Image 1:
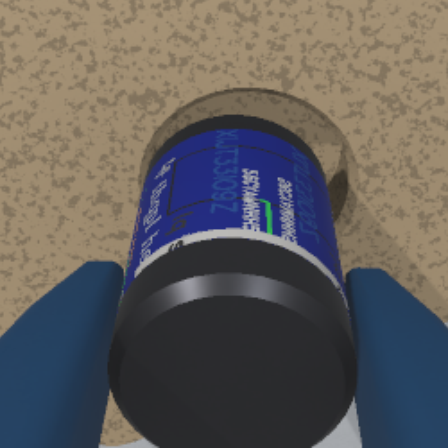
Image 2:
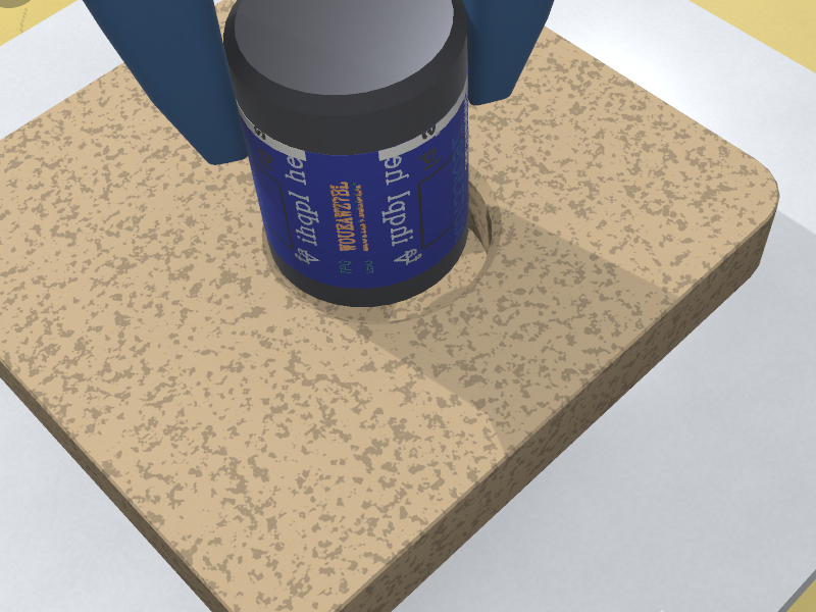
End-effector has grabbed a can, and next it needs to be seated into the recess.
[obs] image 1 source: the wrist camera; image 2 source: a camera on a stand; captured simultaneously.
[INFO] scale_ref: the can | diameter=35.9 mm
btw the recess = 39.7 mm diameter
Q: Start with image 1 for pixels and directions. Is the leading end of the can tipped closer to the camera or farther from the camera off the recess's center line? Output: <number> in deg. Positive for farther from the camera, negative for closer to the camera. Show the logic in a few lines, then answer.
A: If it were straight, the can would be seen about 33° from end-on
It's seen about 33° from end-on
Its rear end leans 33 - 33 = 0°
Final answer: 0
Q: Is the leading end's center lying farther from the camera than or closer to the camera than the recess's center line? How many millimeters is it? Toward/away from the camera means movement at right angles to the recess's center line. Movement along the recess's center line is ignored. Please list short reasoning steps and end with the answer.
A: Image 1: leading end at [235, 190], recess at [248, 186]
Image 2: leading end at [368, 232], recess at [381, 225]
Let g be the gap along the axis, d the offset away from image 1's camera, and s the offset to the right in image 1
s ≈ -2.6 mm
In image 1 it looks 0.8 mm out along the axis: 0.54 g + 0.84 d + 0.01 s = 0.8
In image 2 it looks -1.0 mm out along the axis: 0.63 g - 0.76 d + 0.14 s = -1.0
Solving: g = 0.1 mm, d = 0.9 mm
Final answer: 0.9 mm farther
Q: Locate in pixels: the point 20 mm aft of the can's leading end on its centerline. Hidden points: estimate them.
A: [234, 254]
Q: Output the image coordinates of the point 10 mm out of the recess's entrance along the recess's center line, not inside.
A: [248, 216]
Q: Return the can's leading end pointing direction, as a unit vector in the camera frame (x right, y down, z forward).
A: [0.03, -0.36, 0.93]
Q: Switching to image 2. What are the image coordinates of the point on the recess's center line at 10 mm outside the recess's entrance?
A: [377, 188]
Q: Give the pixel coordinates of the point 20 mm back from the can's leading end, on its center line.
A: [360, 156]
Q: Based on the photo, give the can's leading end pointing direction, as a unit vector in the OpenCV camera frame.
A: [0.05, 0.57, 0.82]
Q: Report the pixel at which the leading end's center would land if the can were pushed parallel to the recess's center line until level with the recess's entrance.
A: [368, 232]
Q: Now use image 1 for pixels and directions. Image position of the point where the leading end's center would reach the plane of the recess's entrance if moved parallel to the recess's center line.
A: [235, 190]
